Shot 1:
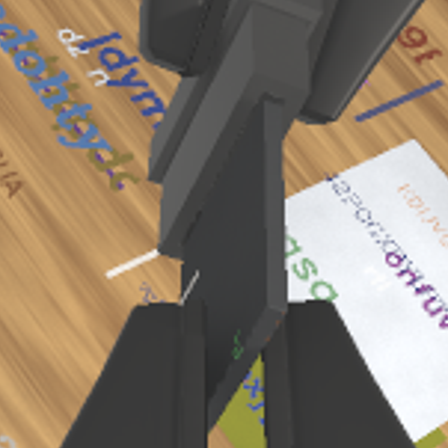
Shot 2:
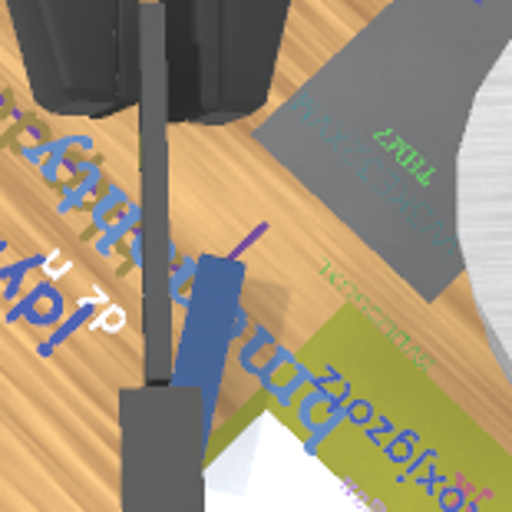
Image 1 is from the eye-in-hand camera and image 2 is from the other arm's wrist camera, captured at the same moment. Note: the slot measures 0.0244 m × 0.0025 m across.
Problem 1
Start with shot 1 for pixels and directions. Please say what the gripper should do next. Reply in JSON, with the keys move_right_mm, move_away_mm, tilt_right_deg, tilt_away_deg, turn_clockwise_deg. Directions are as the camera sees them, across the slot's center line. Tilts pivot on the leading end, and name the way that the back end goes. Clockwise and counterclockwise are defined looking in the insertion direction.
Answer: {"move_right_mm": 0.0, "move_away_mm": 0.0, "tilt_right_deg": 0, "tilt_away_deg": 0, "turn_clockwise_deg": 0}
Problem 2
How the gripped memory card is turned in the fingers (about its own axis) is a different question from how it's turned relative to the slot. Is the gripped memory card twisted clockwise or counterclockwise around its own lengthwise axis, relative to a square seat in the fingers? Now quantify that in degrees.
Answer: clockwise, 24 degrees
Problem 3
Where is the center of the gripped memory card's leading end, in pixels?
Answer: (229, 179)
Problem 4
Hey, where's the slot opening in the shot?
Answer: (230, 176)
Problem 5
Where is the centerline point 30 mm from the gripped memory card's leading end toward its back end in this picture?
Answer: (227, 374)
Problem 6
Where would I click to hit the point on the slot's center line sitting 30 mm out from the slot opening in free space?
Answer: (228, 368)
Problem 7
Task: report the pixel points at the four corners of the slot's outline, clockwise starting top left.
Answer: (263, 93), (284, 100), (200, 252), (180, 246)
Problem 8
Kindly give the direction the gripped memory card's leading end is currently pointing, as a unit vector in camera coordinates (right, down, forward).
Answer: [-0.01, -0.66, 0.75]
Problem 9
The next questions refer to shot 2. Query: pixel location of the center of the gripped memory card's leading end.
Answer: (157, 388)
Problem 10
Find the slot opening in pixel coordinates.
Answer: (156, 394)
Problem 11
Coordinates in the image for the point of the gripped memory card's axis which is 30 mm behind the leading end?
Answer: (150, 62)
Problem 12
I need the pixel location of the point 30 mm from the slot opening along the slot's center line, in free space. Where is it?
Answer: (150, 68)
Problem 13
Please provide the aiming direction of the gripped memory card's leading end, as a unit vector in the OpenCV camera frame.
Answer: [0.02, 1.00, -0.02]
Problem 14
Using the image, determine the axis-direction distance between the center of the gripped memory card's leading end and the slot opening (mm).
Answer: 0.6 mm
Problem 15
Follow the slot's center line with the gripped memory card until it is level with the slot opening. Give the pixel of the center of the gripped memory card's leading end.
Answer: (157, 394)
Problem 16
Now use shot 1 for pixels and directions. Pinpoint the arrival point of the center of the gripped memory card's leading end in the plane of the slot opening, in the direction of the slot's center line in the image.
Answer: (229, 176)
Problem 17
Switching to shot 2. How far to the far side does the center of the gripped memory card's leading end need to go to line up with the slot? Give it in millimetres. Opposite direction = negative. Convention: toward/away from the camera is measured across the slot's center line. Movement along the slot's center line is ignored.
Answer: 0.0
